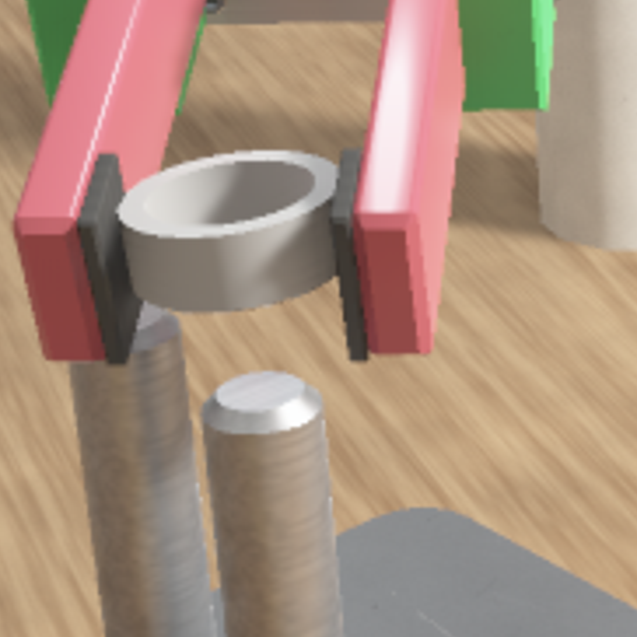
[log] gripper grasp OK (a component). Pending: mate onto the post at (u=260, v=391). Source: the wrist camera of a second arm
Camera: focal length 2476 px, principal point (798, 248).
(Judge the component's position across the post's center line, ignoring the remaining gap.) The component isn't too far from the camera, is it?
Yes, it is.
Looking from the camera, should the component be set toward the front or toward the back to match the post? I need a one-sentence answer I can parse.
It should be set toward the front.
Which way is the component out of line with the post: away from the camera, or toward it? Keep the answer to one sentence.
It is out of line away from the camera.
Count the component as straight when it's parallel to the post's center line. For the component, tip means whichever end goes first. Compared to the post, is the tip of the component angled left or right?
Right.
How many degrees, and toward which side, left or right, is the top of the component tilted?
4 degrees, left
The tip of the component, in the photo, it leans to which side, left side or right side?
right
